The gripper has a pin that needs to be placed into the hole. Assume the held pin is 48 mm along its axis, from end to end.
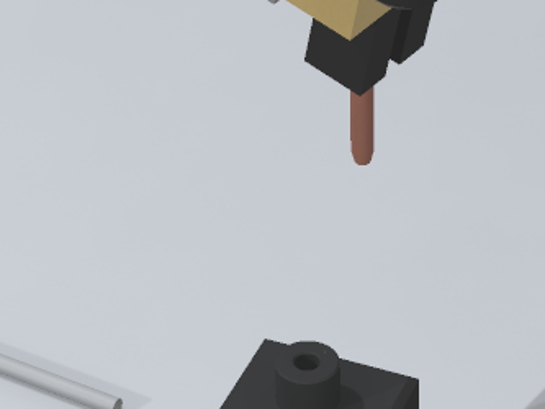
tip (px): (362, 160)
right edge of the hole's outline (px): (319, 360)
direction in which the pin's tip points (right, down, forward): [0.03, 0.81, 0.58]
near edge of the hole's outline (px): (307, 369)
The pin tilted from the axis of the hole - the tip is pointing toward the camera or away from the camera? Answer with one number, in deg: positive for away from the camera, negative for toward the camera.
0.0
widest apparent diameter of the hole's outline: 26 px
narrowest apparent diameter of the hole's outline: 17 px
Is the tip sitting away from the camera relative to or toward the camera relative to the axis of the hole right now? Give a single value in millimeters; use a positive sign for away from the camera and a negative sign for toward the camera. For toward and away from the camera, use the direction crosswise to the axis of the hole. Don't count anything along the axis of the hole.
24.9
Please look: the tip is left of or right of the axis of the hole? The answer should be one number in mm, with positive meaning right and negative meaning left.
10.8
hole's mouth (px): (307, 360)
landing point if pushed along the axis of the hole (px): (363, 273)
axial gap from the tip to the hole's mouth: 27.2 mm
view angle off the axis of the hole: 48.7°
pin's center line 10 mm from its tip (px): (362, 117)
